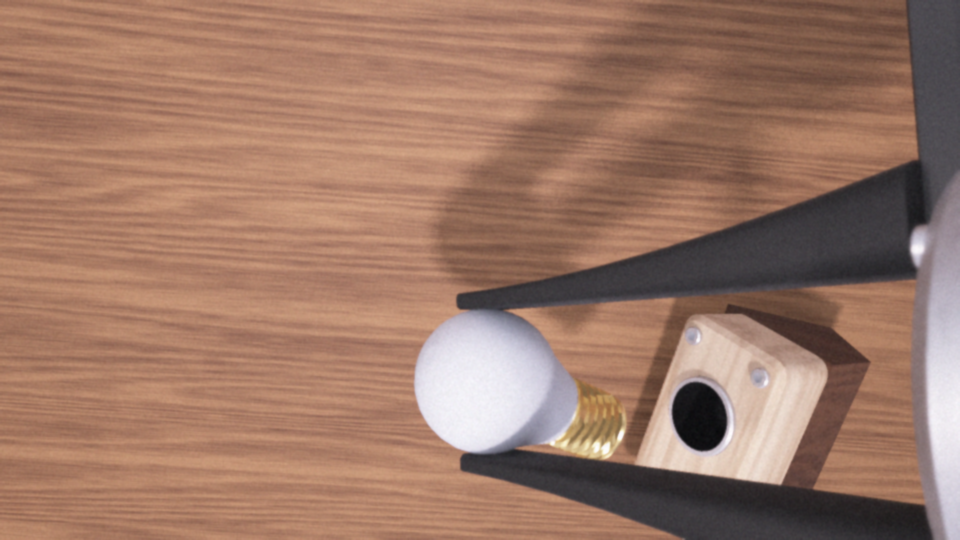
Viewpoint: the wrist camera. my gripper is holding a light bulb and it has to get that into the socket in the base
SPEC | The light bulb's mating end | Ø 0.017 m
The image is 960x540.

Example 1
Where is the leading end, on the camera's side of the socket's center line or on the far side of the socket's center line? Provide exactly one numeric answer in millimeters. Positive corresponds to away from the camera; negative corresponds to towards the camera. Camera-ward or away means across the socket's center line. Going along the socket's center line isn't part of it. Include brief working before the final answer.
Leading end at (601, 427), socket at (698, 416)
Gap along the axis ≈ 32.0 mm
Pushed straight in, it lands at (690, 416)
Its miss has a component of 8.4 px away from the camera
Scale that way ≈ 2.98 px/mm
Offset = 8.4 / 2.98 = 2.8 mm
=> 2.8

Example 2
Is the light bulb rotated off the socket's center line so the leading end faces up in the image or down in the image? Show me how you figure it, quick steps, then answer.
Leading end at (601, 427)
50 mm back along its center line: (436, 359)
If it were straight, that would be at (422, 450)
The difference has a component of 88.3 px up in the image
At about 4.92 px/mm, that's 88.3 / 4.92 = 17.9 mm
Its tail end leans asin(17.9 / 50) = 21° that way, so its leading end points down in the image
=> down
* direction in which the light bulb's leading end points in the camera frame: [0.77, 0.39, 0.51]
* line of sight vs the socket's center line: 40°
